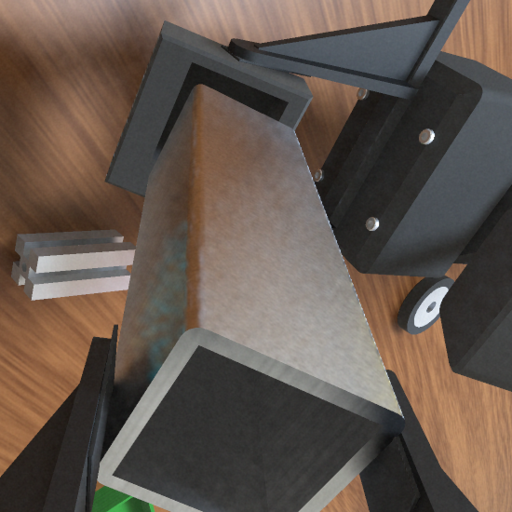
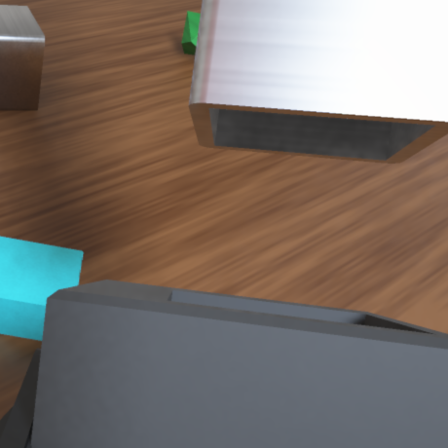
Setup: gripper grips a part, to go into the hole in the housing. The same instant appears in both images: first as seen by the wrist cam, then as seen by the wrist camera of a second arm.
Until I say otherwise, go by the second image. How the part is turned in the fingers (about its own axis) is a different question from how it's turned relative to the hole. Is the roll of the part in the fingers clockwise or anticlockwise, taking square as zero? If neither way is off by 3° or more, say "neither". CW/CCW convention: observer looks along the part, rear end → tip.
Clockwise
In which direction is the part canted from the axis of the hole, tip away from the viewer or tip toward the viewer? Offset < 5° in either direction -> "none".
none
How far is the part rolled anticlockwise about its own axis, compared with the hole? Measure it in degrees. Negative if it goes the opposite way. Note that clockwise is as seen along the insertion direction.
-4
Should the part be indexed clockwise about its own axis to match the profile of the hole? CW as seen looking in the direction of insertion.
No
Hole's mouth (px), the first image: (217, 131)
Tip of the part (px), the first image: (219, 157)
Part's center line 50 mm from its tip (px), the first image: (224, 239)
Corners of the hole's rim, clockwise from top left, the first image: (191, 62), (288, 102), (240, 194), (151, 158)
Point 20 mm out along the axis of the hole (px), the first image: (218, 154)
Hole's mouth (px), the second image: (280, 308)
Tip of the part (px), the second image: (307, 137)
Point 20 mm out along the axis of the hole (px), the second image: (303, 160)
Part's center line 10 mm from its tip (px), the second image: (319, 59)
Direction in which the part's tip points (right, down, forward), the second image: [-0.12, 0.98, 0.13]
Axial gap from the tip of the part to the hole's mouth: 23.0 mm
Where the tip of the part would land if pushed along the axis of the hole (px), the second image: (280, 308)
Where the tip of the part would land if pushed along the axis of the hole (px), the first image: (217, 131)
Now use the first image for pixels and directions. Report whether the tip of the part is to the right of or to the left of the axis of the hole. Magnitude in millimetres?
Right, 0.1 mm
